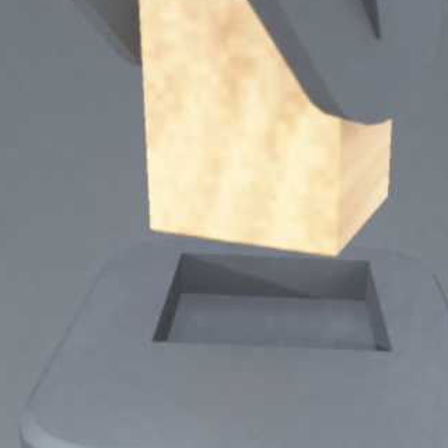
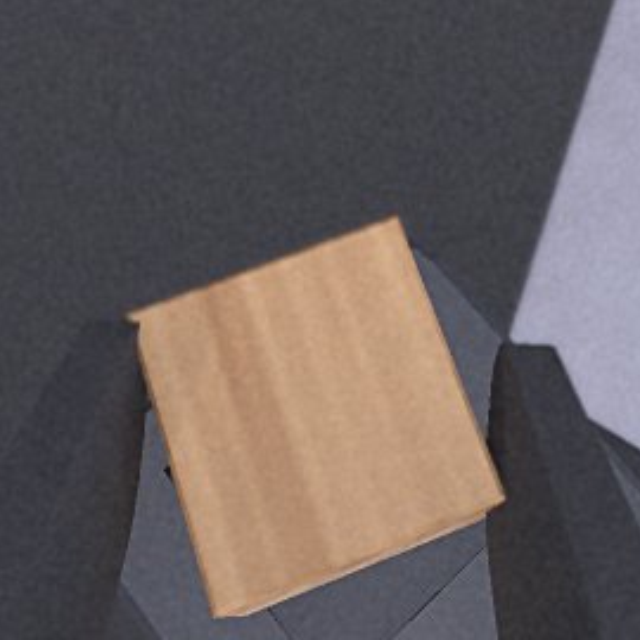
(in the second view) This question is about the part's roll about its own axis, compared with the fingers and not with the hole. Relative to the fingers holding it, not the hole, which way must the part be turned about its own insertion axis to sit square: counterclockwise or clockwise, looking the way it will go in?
Clockwise
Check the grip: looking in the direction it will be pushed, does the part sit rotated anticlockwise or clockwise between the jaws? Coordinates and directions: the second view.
It sits rotated anticlockwise between the jaws.
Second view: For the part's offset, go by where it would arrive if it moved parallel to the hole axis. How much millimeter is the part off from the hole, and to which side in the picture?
2 mm to the left
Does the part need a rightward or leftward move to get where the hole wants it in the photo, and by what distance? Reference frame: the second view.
Rightward, 2 mm
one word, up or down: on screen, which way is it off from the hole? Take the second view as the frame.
up
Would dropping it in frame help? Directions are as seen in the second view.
Yes
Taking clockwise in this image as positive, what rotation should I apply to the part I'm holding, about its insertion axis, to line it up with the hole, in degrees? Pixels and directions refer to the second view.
-21°
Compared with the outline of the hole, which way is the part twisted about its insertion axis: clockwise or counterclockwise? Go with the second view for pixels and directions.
It's twisted clockwise.
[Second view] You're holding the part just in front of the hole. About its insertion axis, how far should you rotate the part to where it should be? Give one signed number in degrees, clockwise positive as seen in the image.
-21°
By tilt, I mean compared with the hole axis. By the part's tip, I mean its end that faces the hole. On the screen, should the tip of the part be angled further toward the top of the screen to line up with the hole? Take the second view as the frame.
No
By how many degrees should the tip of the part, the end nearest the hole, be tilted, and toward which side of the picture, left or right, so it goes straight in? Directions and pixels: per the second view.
2° to the left
